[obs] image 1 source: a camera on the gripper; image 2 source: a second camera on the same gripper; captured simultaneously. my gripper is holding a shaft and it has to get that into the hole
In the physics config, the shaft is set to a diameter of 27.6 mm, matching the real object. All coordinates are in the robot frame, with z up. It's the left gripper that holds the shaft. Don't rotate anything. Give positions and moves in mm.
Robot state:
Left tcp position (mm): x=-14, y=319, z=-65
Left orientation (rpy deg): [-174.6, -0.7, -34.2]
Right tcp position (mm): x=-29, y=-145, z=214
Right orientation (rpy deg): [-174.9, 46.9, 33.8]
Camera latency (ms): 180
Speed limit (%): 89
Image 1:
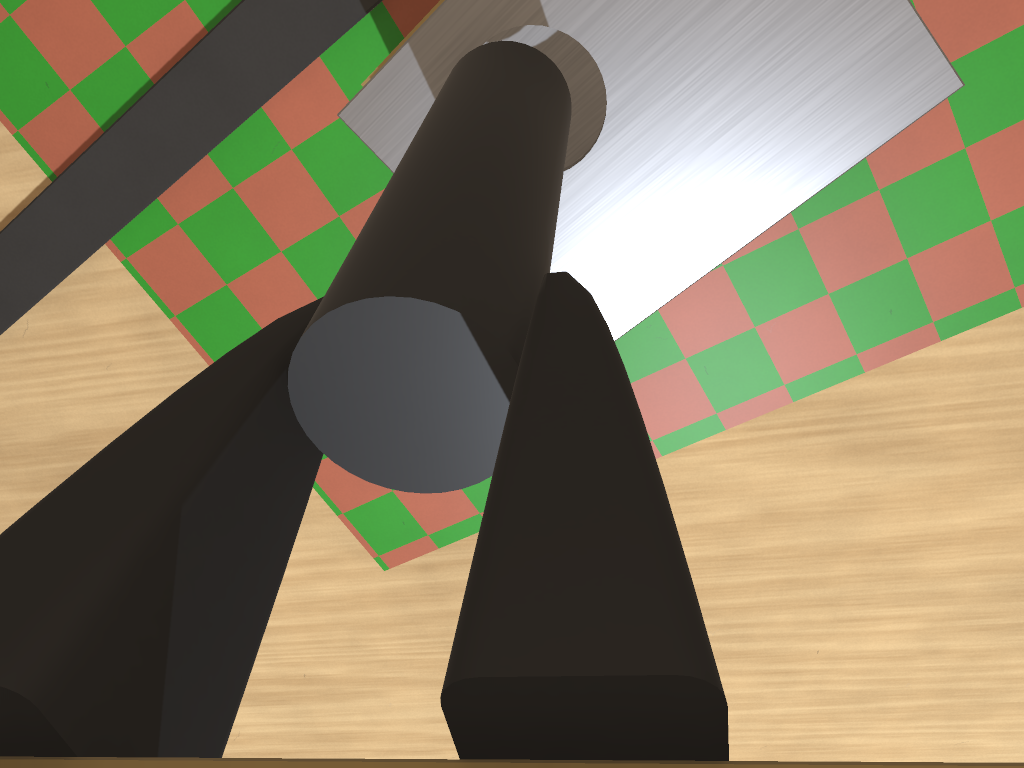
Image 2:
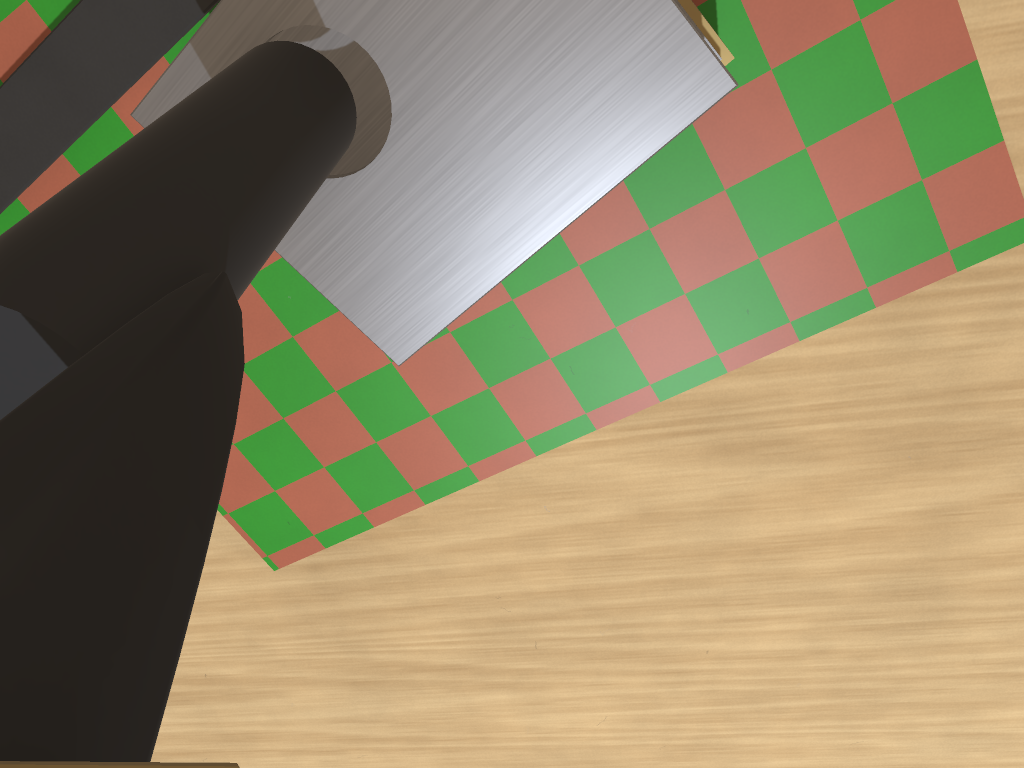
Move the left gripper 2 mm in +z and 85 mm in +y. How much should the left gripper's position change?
x=0, y=85, z=2
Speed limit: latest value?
89%
